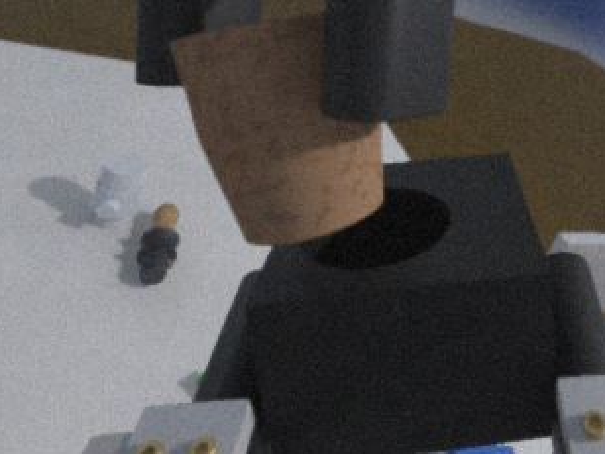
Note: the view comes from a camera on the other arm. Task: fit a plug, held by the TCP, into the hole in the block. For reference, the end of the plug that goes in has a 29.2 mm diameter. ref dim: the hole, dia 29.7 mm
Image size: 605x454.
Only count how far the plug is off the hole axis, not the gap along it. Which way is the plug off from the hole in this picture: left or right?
left
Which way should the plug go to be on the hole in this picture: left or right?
right
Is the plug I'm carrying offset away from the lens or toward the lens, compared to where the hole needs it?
It's offset toward the lens.
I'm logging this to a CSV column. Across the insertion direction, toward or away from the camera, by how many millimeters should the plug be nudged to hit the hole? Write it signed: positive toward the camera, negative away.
-10.1
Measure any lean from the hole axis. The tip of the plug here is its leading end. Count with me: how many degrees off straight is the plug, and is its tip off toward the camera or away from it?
12 degrees, toward the camera.
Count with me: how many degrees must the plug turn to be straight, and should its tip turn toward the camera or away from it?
12 degrees, away from the camera.
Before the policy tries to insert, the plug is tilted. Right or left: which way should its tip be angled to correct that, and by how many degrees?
Left, 5 degrees
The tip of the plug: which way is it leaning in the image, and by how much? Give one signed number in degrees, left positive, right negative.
-5°
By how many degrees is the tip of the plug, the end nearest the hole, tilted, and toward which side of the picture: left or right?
5° to the right
